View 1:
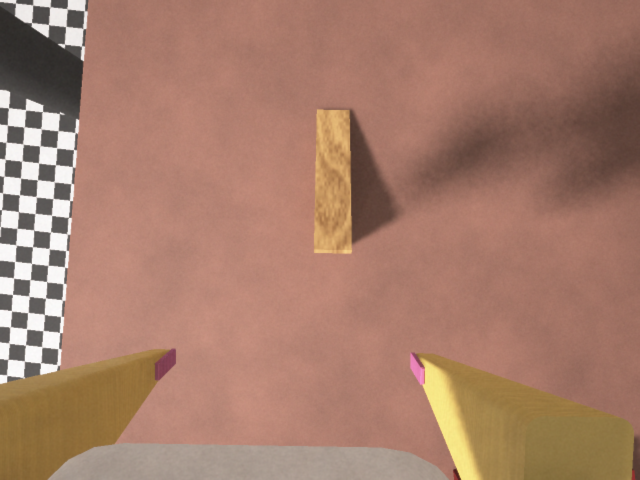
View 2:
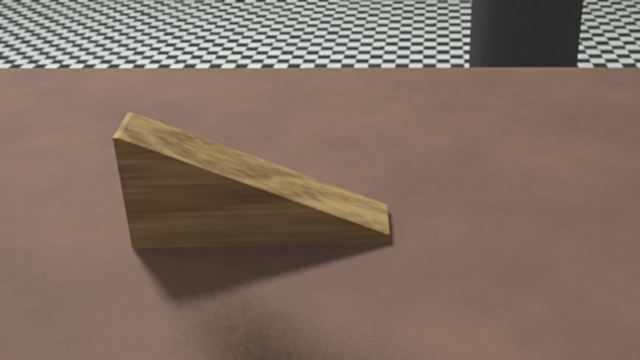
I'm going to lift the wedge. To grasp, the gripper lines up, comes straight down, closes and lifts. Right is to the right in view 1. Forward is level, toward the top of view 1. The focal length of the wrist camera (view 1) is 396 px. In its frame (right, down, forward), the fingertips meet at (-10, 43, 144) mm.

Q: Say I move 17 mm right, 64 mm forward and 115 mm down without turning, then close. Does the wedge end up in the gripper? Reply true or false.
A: true

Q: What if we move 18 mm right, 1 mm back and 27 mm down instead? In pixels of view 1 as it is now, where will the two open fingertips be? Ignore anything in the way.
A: (240, 337) and (437, 340)

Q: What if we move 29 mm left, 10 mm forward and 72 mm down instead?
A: (172, 291) and (328, 293)

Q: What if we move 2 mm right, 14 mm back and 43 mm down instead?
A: (213, 354) and (393, 356)

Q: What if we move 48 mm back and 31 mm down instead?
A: (203, 436) and (393, 440)

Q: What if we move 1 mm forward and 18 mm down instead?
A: (192, 339) and (400, 342)

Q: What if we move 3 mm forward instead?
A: (175, 346) and (410, 350)

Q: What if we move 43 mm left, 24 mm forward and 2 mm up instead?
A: (52, 290) and (291, 294)

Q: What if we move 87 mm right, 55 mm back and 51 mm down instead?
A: (389, 428) and (560, 431)
